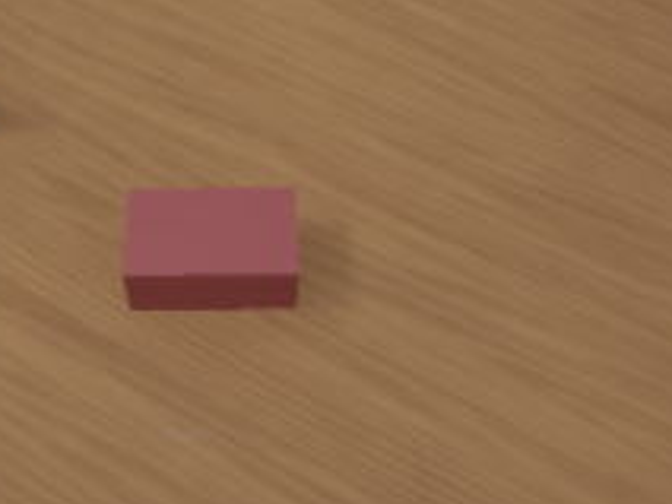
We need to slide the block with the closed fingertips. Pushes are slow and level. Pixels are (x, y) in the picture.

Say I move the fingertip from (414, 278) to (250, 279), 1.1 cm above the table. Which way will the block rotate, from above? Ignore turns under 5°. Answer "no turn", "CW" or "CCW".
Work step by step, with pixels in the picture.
In the picture, it goes mostly left.
The center of mass is at (212, 249).
The push's line passes below the center of mass.
Pushing left, below the center of mass, turns it clockwise.
Answer: CW
